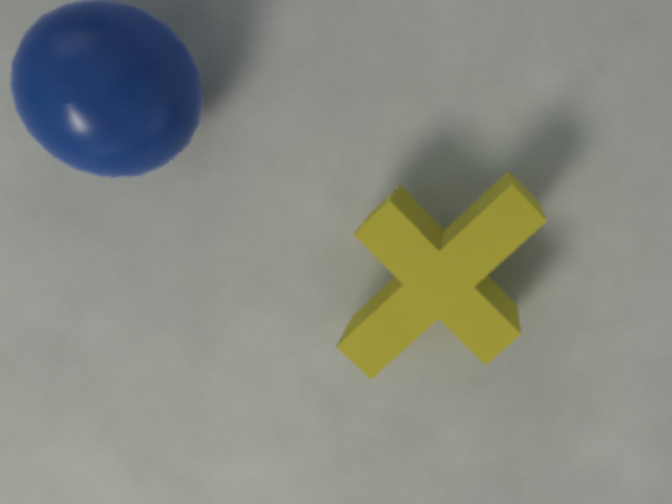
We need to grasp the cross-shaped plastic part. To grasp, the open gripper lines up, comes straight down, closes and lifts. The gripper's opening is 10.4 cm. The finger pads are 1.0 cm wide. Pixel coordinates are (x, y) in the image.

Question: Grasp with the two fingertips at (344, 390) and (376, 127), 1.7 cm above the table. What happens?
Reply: It slips out as the fingers close.
